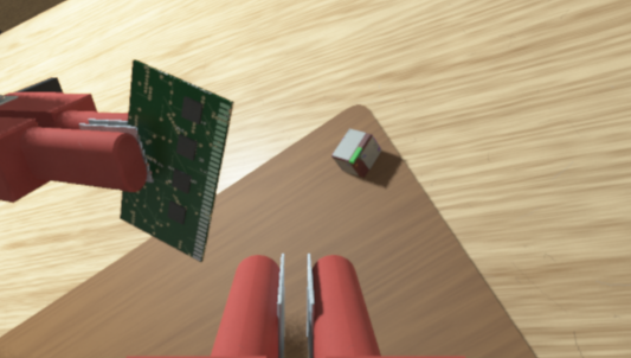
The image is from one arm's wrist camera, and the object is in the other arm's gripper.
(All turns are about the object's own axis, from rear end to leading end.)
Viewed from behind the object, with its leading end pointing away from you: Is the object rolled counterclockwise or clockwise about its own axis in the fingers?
counterclockwise
